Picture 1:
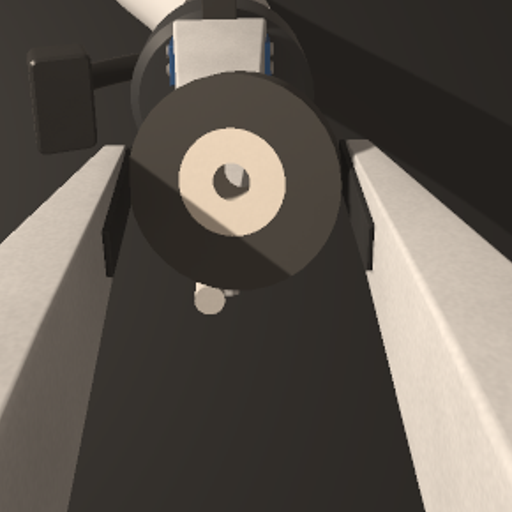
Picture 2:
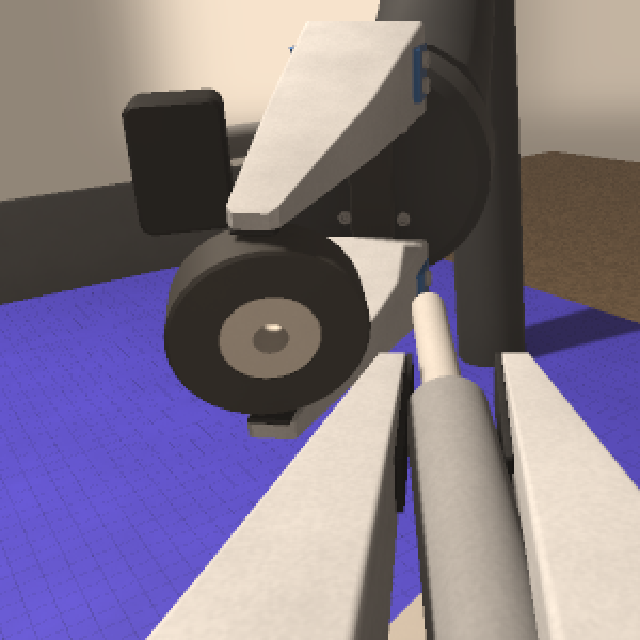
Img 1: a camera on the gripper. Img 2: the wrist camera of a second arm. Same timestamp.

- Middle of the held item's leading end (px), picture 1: (241, 169)
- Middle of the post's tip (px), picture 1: (209, 300)
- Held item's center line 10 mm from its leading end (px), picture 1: (233, 179)
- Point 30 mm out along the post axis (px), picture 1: (204, 388)
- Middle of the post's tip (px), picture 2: (428, 307)
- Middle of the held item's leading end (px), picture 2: (270, 339)
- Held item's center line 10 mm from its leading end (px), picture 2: (268, 311)
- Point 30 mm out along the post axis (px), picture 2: (418, 254)
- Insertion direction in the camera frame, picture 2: [0.11, 0.32, -0.94]
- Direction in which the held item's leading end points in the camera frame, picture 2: [0.24, 0.48, -0.85]
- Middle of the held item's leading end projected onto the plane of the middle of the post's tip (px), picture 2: (268, 351)
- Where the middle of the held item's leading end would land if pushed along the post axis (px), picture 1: (241, 161)
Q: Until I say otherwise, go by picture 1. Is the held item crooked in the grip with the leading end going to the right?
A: Yes
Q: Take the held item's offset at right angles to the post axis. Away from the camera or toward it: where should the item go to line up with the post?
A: Away from it
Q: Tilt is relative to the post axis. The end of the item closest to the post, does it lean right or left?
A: It leans right.
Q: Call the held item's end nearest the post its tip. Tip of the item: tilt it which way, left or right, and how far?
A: 11° to the left
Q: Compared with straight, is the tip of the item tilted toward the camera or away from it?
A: The tip is tilted 8° away from the camera.
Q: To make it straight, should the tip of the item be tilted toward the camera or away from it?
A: The tip should be tilted 8° toward the camera.
